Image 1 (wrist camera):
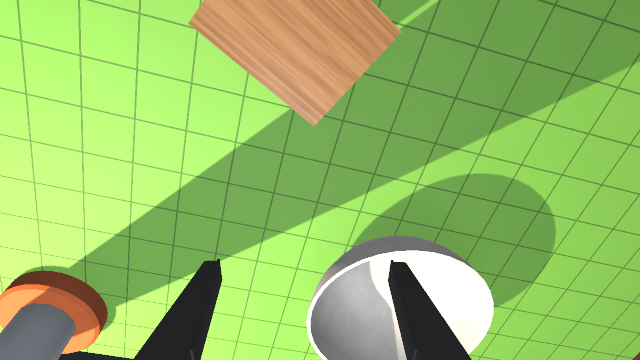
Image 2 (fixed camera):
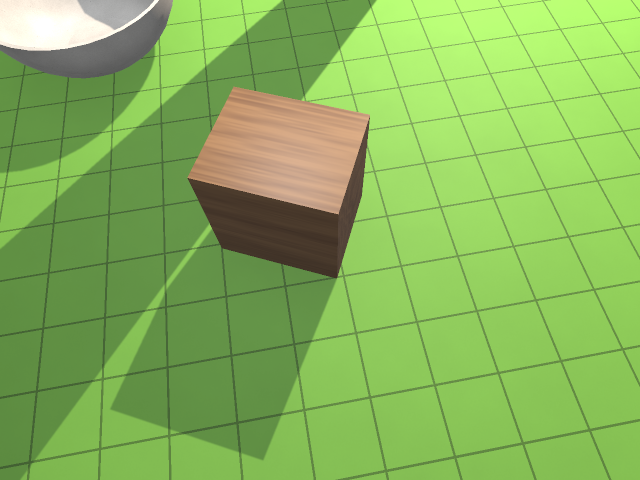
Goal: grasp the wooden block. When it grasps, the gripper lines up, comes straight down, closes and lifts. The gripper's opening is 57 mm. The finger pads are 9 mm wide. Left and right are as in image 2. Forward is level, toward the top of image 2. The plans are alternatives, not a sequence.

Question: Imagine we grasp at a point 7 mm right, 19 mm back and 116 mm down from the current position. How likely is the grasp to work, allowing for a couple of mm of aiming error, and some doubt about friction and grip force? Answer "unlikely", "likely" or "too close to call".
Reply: unlikely

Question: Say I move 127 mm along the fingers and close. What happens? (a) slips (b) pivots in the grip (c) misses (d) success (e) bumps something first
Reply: c

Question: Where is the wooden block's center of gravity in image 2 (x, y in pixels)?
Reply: (288, 188)
